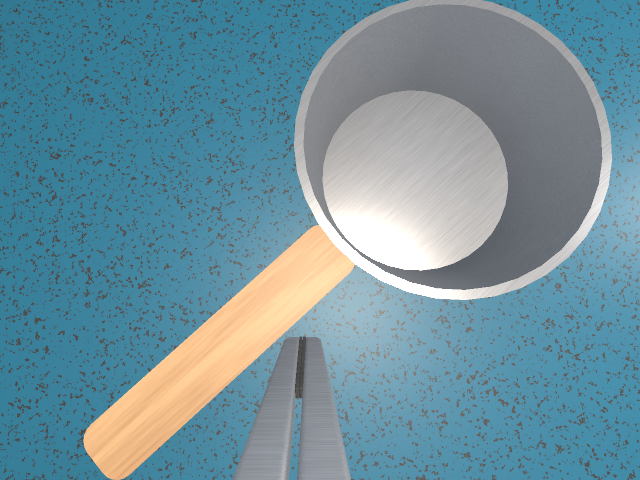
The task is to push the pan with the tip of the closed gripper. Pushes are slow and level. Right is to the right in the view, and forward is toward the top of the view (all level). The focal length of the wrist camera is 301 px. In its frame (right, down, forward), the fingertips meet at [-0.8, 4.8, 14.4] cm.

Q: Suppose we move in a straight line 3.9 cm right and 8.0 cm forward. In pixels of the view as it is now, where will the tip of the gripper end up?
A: [381, 178]

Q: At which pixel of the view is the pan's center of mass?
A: [410, 180]

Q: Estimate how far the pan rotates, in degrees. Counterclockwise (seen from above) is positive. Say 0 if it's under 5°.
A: -10

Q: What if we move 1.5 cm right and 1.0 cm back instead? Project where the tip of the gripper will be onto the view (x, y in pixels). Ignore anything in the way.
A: [335, 363]
